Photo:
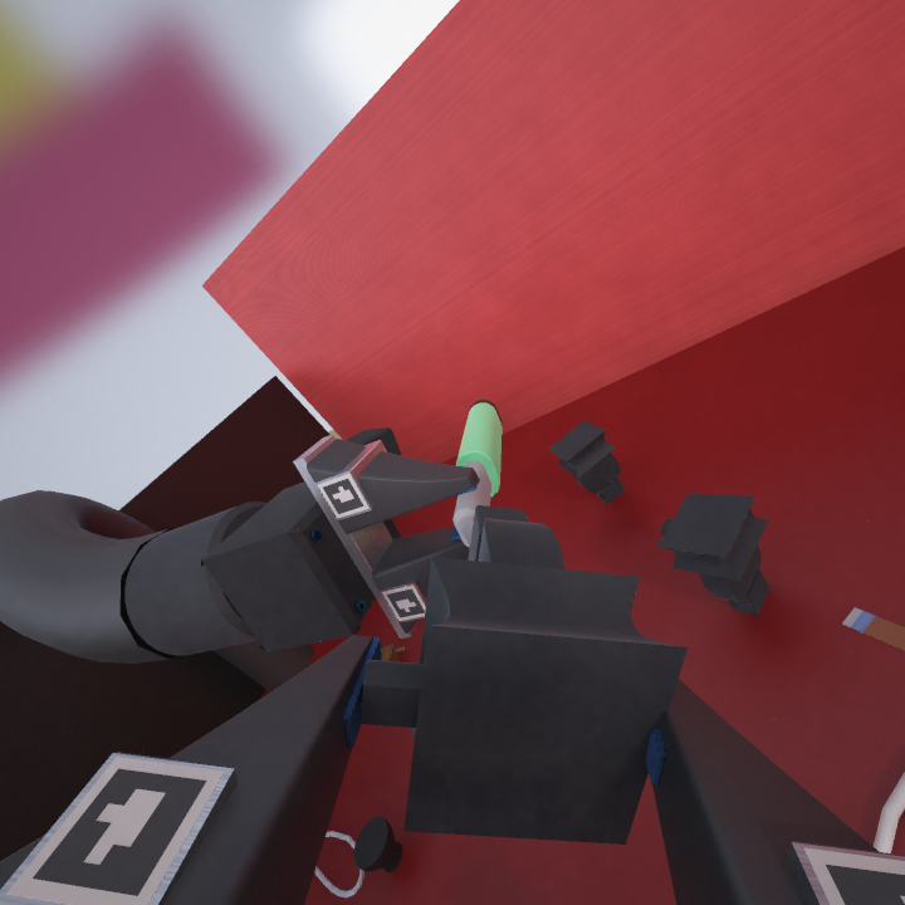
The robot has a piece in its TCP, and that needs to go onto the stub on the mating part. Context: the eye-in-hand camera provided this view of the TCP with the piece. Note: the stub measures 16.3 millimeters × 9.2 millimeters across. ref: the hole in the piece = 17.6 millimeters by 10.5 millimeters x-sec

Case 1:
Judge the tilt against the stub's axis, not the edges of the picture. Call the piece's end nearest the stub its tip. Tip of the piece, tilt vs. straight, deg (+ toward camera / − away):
-3.4°
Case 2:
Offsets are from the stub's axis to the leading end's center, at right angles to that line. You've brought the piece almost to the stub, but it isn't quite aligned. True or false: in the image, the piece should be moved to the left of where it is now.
True
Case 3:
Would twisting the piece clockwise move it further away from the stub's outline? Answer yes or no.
Yes
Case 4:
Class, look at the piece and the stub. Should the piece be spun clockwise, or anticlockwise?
anticlockwise
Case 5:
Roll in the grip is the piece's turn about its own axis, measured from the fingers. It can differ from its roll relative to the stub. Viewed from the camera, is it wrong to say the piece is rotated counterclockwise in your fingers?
Yes
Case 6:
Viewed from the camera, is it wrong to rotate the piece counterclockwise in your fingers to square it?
No
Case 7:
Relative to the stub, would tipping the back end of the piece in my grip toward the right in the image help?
No
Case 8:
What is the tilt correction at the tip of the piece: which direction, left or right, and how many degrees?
Right, 6.5°
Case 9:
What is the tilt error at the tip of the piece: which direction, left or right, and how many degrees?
Left, 6.5°
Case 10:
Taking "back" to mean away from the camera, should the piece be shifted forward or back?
back
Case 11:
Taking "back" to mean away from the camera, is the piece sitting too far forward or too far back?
too far forward
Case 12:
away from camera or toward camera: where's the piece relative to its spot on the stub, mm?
toward camera, 8.9 mm
